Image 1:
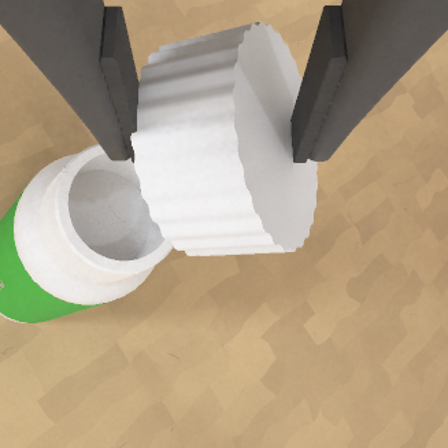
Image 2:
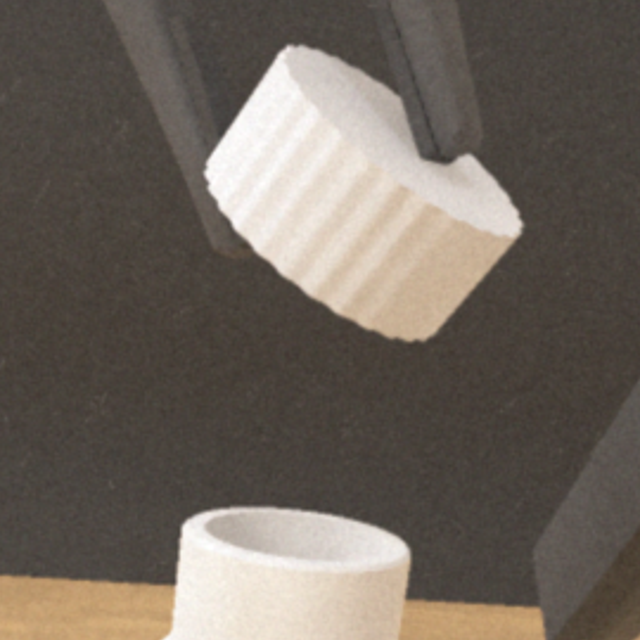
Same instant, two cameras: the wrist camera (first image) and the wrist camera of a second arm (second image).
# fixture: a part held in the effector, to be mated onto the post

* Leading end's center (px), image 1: [192, 148]
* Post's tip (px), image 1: [123, 204]
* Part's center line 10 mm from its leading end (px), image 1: [239, 141]
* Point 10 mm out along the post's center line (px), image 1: [137, 194]
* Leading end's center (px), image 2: [323, 244]
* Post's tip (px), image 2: [296, 535]
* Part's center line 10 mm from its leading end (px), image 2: [366, 188]
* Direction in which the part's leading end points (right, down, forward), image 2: [-0.51, 0.65, 0.56]
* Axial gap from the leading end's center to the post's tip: 42.9 mm
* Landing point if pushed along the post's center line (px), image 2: [288, 532]
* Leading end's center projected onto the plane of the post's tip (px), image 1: [117, 202]
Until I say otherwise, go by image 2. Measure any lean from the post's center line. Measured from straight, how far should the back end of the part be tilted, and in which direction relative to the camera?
19°, away from the camera
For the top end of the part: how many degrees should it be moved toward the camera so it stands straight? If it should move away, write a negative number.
-19°
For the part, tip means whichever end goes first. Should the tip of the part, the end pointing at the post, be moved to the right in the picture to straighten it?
Yes
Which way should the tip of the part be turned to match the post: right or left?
Right
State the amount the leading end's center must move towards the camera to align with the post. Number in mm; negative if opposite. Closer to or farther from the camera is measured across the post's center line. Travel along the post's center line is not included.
1.0
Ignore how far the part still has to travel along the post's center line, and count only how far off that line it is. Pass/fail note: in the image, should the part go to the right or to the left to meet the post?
To the right
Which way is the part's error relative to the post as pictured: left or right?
Left
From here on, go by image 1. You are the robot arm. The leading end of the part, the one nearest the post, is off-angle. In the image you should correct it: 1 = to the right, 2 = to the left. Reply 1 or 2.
1
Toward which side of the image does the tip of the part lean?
Left
